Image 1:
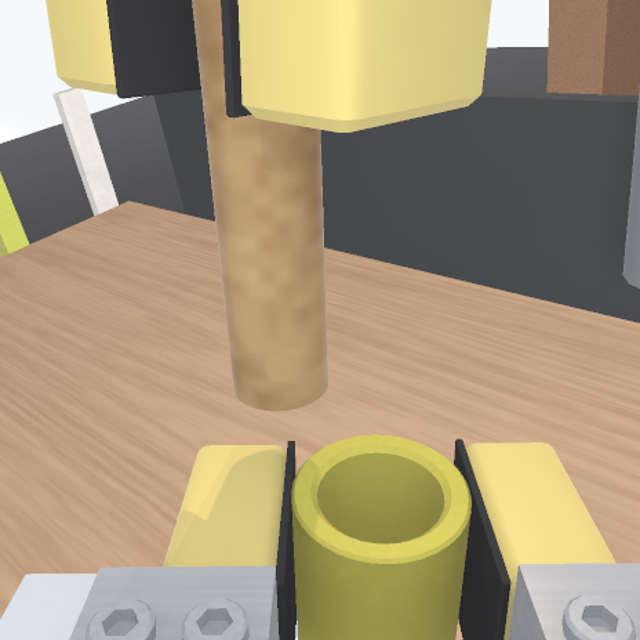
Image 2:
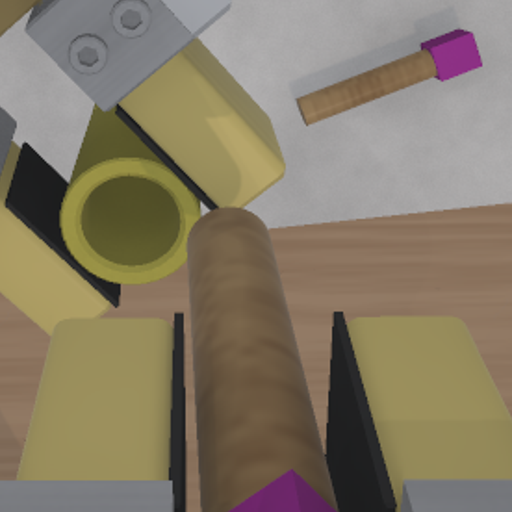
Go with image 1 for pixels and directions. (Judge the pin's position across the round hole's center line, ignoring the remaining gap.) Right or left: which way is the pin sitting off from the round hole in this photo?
left

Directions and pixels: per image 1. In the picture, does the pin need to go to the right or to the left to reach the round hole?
It needs to go to the right.

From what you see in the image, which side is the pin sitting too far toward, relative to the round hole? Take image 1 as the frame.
The left

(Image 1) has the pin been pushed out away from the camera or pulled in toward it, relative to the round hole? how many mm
pushed out away from the camera, 8.7 mm

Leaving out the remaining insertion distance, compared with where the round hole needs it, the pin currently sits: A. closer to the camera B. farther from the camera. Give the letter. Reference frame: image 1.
B

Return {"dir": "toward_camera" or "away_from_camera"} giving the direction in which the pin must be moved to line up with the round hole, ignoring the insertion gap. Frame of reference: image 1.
{"dir": "toward_camera"}
